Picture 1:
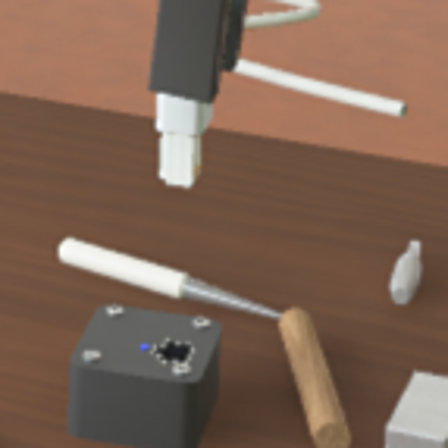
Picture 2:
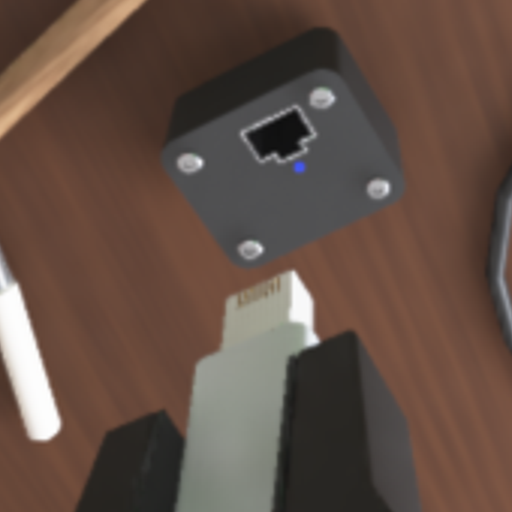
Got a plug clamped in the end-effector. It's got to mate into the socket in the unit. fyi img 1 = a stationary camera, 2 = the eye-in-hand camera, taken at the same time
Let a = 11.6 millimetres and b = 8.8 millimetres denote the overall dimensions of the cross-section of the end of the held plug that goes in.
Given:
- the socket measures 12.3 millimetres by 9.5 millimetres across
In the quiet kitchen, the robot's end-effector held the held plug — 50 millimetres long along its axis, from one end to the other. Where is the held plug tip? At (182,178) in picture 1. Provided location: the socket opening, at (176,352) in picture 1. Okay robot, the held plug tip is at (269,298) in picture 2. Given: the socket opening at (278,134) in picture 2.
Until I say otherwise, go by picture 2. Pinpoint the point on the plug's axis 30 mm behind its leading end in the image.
(261,448)

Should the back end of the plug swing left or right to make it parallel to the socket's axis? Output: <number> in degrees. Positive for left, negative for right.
0.0

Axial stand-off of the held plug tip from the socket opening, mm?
49.1 mm

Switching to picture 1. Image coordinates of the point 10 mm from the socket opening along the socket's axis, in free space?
(178,317)

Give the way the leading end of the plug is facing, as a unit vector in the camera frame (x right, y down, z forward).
[-0.03, 0.98, 0.18]

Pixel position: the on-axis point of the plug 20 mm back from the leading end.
(186,105)

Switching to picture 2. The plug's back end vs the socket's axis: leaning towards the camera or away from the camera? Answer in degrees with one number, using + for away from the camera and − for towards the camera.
0.0

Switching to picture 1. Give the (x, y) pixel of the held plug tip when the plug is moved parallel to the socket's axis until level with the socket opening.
(174,351)

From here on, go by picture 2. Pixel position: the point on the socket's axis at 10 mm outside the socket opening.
(276,160)

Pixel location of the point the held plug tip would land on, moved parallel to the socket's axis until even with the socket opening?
(278,137)
